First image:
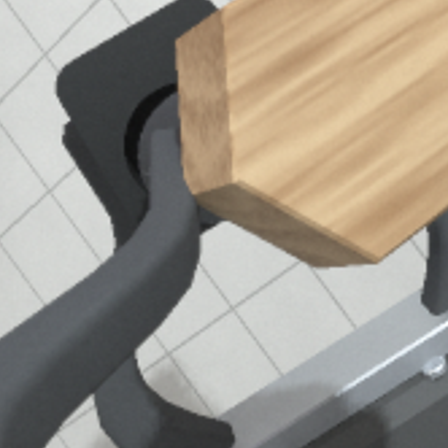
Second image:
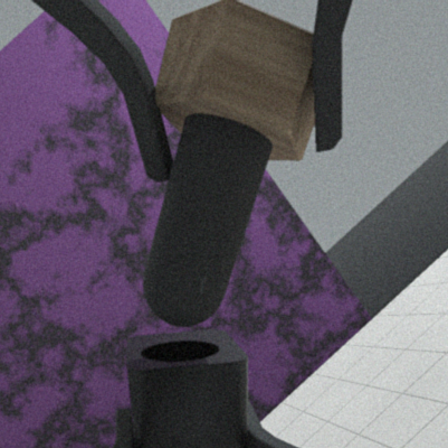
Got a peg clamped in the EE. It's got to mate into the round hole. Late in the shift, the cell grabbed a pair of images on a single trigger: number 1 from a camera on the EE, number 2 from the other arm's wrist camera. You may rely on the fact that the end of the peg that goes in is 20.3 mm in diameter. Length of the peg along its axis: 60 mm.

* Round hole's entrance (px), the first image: [187, 144]
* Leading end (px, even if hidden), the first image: [186, 162]
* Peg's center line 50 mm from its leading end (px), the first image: [327, 108]
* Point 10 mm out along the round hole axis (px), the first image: [190, 150]
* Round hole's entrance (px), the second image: [179, 350]
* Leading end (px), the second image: [172, 324]
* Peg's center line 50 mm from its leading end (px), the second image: [238, 101]
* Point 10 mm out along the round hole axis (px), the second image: [177, 311]
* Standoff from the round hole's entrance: 7.2 mm
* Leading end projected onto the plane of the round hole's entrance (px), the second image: [174, 352]
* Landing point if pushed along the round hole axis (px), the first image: [184, 157]

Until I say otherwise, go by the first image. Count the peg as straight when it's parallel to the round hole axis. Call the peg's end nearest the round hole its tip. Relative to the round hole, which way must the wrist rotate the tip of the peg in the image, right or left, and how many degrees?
Right, 16 degrees

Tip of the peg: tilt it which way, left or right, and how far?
16° to the right

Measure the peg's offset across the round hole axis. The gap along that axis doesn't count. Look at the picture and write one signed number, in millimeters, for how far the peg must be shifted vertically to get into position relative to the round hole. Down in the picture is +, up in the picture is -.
-2.1 mm

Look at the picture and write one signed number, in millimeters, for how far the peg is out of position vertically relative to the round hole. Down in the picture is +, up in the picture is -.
+2.1 mm

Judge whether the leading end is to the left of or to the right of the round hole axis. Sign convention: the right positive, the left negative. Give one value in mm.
-0.6

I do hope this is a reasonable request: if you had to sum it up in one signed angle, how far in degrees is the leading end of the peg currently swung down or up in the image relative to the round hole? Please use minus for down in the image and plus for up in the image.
-12°

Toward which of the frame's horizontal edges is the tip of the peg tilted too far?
Toward the bottom edge
